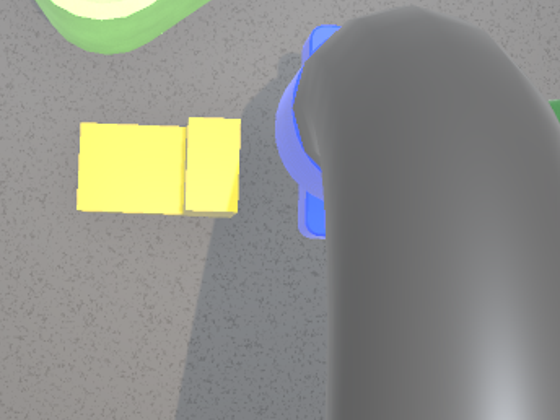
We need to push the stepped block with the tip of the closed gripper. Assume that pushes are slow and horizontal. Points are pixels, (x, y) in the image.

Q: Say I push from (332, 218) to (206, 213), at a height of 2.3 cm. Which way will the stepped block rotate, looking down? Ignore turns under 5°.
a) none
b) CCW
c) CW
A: c
